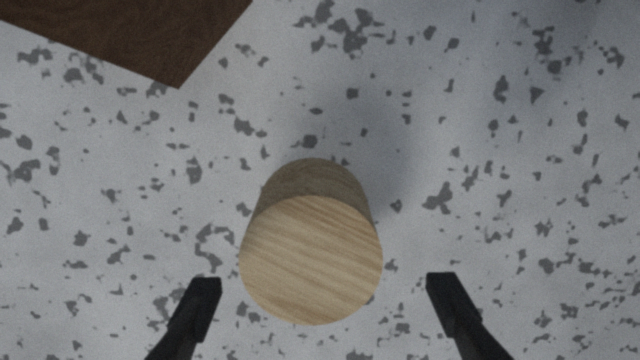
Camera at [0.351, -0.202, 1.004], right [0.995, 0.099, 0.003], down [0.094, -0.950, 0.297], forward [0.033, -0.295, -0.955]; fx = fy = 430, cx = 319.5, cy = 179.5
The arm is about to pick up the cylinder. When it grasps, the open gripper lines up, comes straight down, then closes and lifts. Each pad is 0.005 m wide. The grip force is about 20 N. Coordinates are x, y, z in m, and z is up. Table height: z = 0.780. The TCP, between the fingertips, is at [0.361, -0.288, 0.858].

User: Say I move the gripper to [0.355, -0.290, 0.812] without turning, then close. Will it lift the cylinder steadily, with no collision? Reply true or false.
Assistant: true
